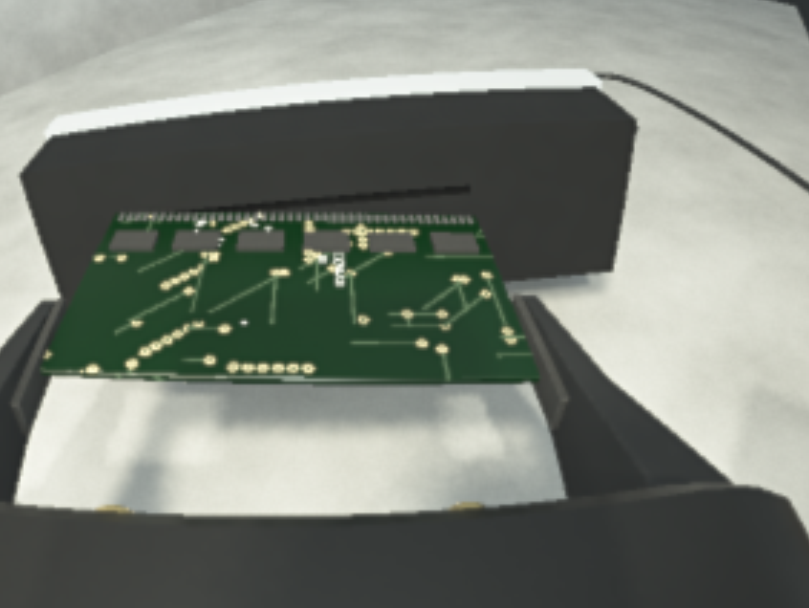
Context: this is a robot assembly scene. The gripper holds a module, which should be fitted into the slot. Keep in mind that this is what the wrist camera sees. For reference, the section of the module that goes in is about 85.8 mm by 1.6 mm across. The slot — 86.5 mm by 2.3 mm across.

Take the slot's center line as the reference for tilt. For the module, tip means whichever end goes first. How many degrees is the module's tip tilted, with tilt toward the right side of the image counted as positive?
2°
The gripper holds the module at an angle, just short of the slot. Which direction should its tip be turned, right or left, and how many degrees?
Left, 2 degrees
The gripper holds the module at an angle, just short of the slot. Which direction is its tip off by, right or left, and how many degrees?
Right, 2 degrees
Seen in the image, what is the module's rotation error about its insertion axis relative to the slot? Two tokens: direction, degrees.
clockwise 6
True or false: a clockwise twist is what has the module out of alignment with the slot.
True
